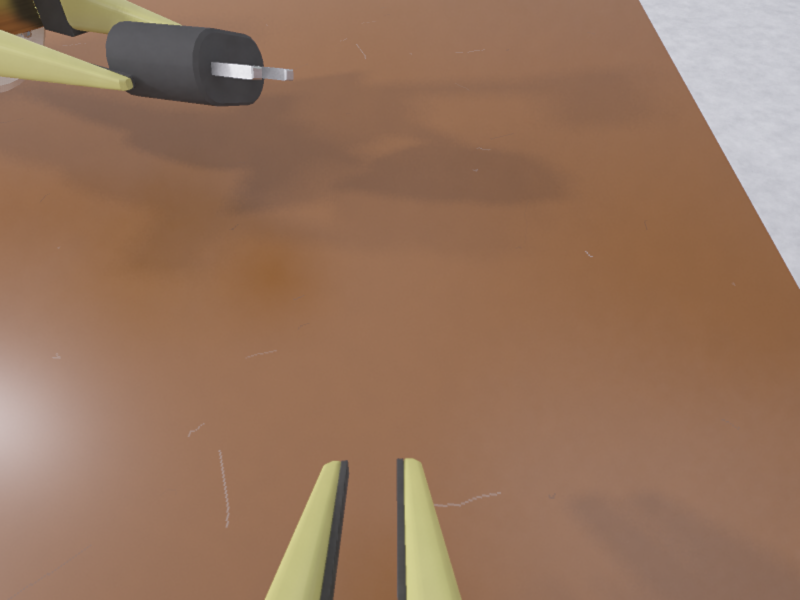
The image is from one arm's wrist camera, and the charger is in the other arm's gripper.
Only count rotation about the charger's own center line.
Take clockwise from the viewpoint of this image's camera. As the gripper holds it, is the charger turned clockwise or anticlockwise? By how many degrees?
19° clockwise
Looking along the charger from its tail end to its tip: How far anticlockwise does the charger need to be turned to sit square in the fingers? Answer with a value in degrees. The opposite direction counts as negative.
-19
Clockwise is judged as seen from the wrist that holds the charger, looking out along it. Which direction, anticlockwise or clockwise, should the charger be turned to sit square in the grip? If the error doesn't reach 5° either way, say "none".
clockwise
